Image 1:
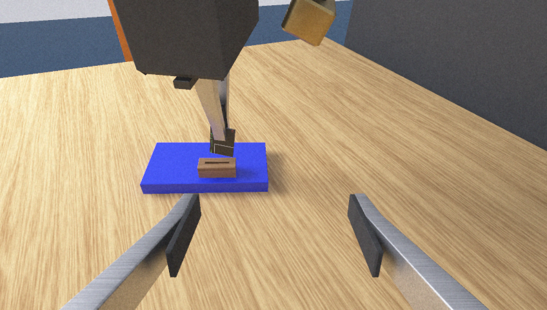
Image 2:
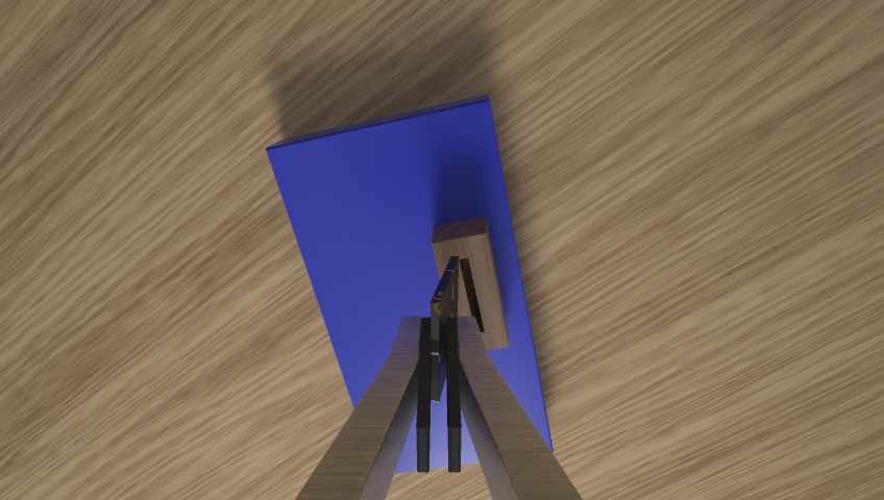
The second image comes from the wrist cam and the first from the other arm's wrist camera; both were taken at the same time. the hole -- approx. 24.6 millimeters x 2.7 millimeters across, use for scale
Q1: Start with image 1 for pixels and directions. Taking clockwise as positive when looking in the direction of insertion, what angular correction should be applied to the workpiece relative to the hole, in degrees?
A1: -13°
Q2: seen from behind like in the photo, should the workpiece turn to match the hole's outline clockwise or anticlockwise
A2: anticlockwise
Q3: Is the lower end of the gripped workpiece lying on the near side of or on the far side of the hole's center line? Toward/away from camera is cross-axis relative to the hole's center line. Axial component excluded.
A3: Far side
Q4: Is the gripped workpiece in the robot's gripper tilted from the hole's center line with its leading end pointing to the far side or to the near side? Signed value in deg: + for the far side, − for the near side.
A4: -4
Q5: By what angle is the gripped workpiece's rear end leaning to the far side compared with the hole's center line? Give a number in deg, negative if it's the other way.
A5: +4
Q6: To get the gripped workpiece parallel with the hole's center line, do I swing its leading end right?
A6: Yes
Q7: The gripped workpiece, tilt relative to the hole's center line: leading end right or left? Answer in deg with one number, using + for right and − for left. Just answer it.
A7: -7
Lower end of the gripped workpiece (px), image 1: (221,154)
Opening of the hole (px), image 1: (217,162)
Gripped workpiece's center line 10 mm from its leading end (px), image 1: (221,146)
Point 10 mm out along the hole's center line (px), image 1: (216,155)
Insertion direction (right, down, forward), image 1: [-0.06, 0.76, 0.65]
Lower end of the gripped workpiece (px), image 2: (454,297)
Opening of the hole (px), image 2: (472,296)
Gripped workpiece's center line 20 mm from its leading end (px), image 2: (443,329)
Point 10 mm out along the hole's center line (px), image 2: (472,313)
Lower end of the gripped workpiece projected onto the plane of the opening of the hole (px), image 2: (454,285)
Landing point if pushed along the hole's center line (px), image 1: (221,159)
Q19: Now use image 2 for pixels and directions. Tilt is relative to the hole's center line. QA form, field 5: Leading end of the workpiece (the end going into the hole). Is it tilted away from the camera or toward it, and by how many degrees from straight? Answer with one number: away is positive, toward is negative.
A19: 5°
